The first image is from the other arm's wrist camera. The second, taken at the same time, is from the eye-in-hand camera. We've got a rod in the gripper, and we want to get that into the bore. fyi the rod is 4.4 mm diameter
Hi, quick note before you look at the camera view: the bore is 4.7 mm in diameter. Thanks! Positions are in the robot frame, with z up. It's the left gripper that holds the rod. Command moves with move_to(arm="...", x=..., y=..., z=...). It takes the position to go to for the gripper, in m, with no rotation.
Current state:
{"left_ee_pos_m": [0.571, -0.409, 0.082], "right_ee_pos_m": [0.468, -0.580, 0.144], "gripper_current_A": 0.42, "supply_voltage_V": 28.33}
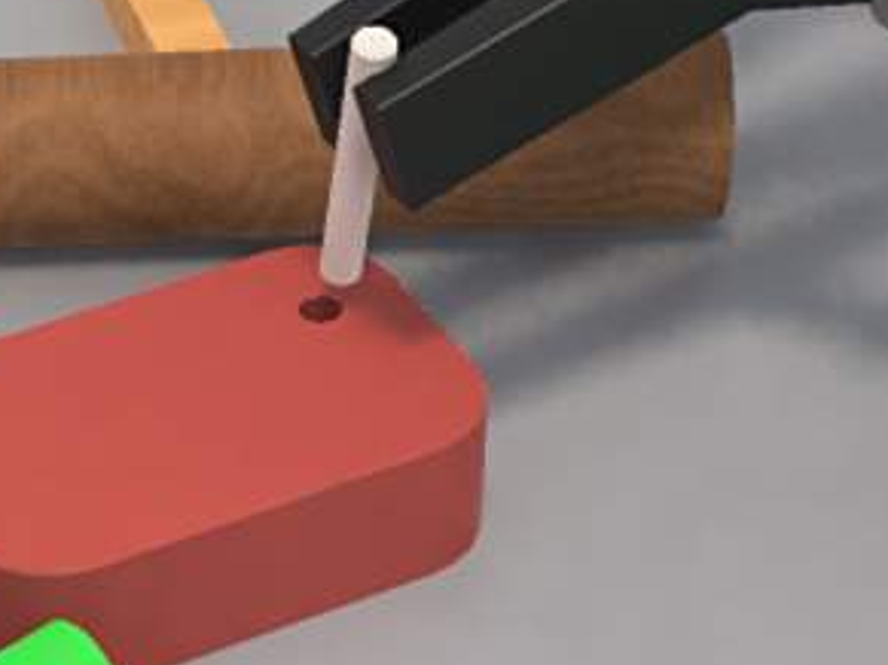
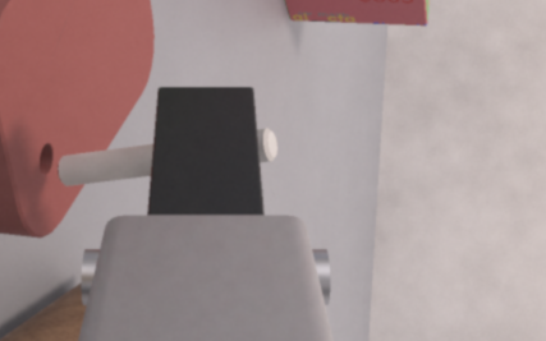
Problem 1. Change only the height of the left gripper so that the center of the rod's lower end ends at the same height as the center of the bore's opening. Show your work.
Now at [0.571, -0.409, 0.082]
Move by [0.000, 0.000, -0.004]
x: 0.571 + 0.000 = 0.571
y: -0.409 + 0.000 = -0.409
z: 0.082 - 0.004 = 0.078
So: move_to(arm="left", x=0.571, y=-0.409, z=0.078)
